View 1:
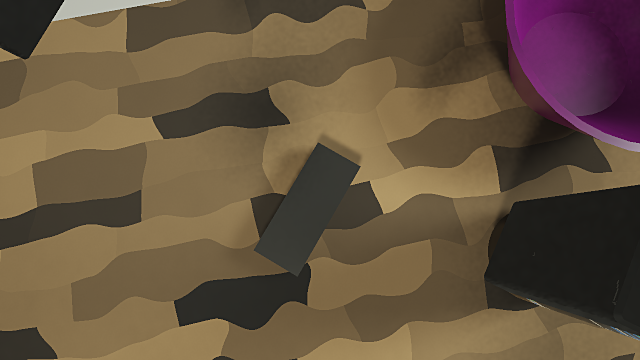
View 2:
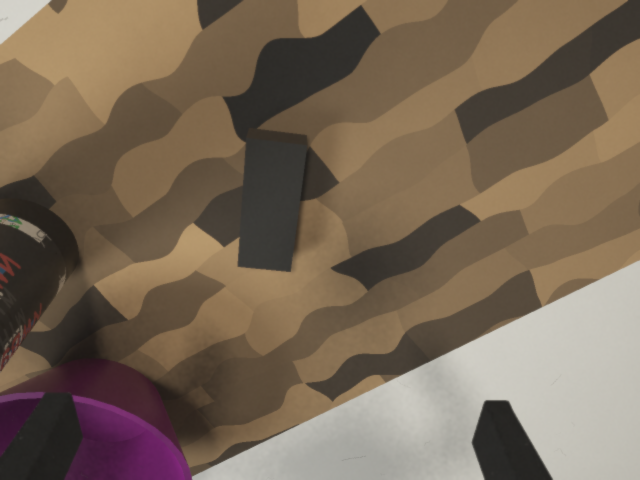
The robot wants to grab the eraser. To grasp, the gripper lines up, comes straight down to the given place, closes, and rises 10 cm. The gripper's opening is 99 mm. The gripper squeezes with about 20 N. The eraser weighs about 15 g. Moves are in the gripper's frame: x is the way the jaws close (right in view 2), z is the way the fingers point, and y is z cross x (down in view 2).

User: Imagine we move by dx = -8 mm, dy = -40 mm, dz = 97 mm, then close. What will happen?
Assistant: The fingers miss it, and close on air.

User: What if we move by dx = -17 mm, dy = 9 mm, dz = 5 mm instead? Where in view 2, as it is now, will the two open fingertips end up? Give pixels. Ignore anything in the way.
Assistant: [26, 422] and [402, 427]
